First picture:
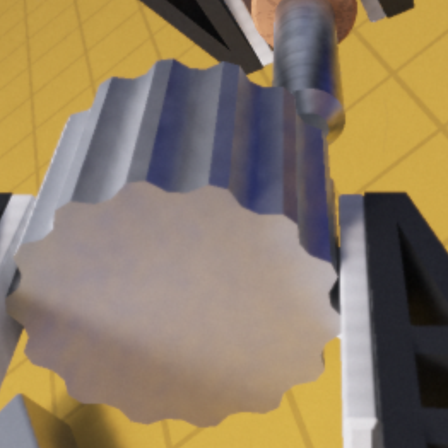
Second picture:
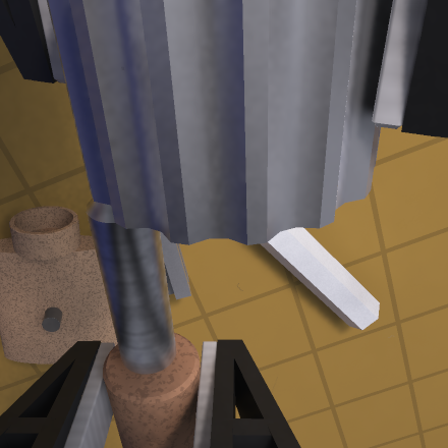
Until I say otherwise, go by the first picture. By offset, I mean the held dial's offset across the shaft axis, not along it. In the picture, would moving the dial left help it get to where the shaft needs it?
No
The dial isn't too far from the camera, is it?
Yes, it is.
